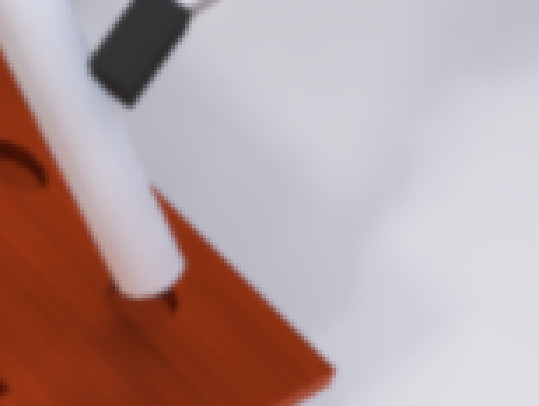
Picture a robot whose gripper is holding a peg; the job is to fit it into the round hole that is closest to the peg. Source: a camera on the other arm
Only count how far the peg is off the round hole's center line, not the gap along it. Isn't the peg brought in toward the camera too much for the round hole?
Yes
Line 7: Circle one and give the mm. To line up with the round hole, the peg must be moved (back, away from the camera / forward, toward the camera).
Back, away from the camera, 2.5 mm
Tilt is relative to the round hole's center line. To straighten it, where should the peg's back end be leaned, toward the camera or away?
It should be leaned toward the camera.
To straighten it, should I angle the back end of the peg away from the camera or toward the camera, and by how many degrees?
Toward the camera, 3 degrees
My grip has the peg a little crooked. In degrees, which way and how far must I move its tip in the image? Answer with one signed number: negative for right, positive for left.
31°
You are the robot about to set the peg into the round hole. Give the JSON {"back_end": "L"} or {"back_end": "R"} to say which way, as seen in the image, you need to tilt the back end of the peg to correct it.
{"back_end": "R"}
